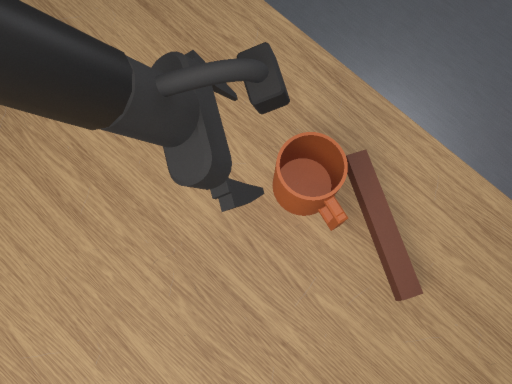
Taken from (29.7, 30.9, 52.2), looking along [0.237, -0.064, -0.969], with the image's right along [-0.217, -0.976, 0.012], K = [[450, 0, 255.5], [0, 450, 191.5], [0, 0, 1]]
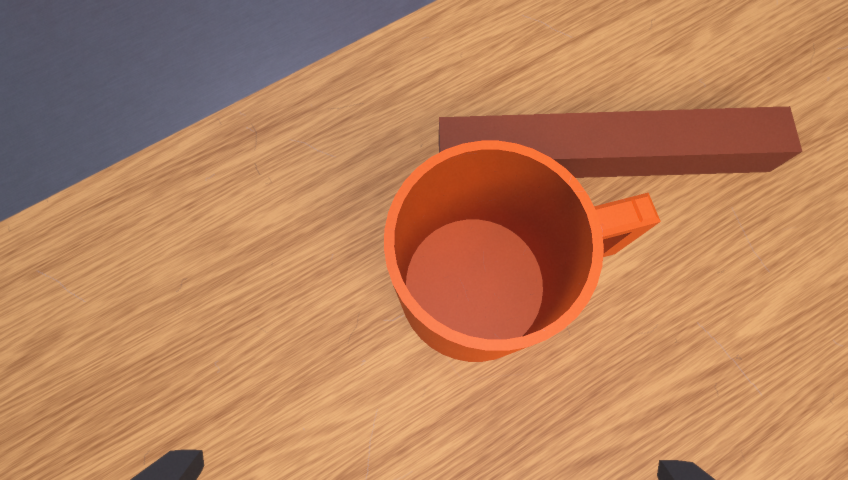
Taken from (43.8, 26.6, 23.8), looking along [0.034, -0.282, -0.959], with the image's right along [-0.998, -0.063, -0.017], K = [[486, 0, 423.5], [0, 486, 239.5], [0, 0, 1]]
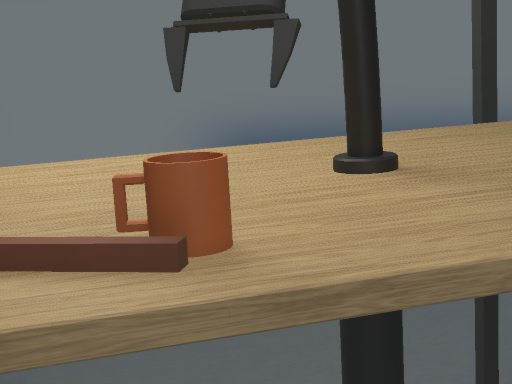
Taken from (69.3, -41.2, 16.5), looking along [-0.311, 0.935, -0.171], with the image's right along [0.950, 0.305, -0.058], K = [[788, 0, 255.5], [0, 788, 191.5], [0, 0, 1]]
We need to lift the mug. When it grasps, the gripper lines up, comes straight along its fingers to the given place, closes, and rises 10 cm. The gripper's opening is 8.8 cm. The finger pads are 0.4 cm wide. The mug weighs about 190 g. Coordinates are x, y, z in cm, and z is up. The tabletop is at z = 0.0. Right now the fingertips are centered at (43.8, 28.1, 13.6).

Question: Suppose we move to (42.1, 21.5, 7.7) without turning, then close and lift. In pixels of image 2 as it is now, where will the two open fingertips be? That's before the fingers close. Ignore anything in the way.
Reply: (361, 232) and (616, 235)

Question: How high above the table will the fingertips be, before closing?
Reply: 7.7 cm

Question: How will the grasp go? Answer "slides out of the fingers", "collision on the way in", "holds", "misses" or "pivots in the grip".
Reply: holds

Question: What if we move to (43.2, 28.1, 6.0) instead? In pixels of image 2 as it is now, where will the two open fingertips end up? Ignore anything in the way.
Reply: (318, 427) and (576, 432)
